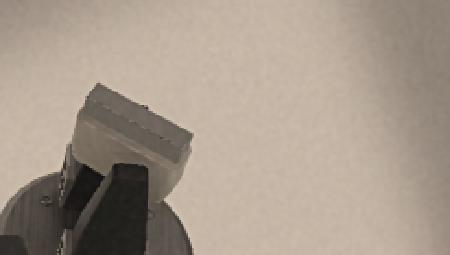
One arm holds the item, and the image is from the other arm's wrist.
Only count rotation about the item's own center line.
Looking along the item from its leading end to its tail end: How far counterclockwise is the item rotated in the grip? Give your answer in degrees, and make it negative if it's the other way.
-29

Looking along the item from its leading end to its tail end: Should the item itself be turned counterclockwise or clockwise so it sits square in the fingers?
counterclockwise

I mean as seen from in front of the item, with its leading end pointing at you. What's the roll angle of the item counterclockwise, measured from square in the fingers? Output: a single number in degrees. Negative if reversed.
-29
